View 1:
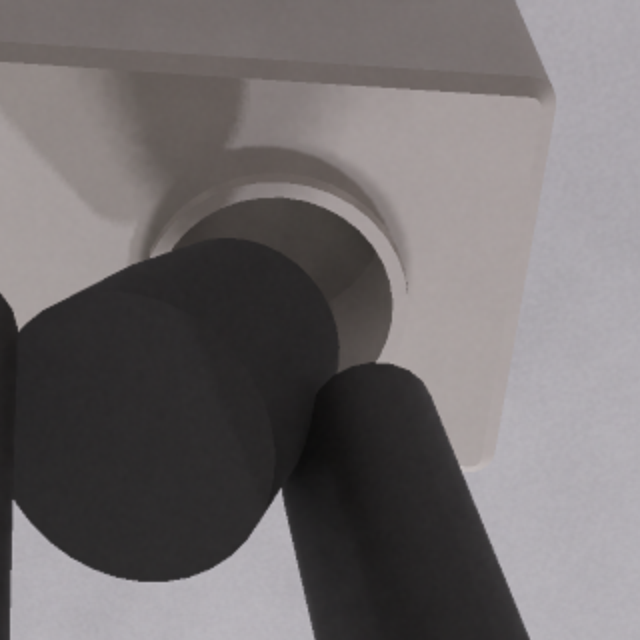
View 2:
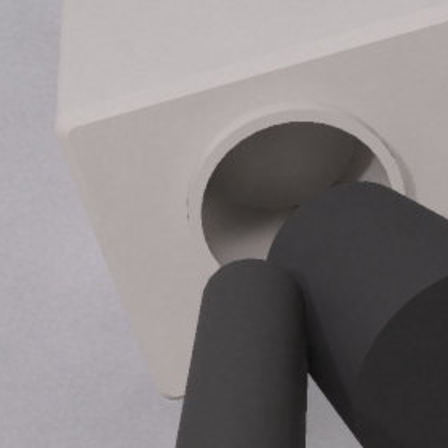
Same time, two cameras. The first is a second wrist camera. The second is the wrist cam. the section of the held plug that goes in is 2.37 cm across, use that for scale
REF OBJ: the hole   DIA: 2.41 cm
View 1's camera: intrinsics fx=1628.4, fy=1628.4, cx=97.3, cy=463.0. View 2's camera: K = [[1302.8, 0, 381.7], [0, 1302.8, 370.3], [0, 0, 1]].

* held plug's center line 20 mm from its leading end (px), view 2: [429, 345]
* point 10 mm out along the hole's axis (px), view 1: [269, 352]
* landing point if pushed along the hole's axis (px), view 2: [328, 216]
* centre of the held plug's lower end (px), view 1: [234, 343]
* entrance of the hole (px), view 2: [298, 212]
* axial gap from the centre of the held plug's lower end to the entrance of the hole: 12 mm
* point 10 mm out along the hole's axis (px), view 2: [309, 249]
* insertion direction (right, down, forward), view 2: [-0.18, -0.53, 0.82]
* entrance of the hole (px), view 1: [272, 310]
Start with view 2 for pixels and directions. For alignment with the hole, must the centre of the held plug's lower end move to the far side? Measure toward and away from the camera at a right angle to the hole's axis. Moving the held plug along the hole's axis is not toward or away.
no
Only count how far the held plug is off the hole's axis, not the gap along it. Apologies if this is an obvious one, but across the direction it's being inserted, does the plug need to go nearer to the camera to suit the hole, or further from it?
nearer
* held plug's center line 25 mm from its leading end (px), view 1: [133, 435]
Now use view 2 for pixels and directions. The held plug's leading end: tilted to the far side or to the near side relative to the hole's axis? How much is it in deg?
near side, 6.0 degrees
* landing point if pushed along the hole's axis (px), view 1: [239, 292]
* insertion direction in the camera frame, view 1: [0.12, -0.49, 0.87]
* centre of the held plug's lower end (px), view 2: [344, 262]
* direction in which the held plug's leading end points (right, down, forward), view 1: [0.40, -0.36, 0.84]
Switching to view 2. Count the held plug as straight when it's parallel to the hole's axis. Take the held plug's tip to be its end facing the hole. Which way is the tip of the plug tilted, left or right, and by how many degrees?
Left, 16.8 degrees
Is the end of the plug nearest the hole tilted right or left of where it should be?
left
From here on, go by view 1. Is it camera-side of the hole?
Yes.
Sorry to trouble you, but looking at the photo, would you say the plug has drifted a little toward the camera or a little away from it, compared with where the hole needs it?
toward
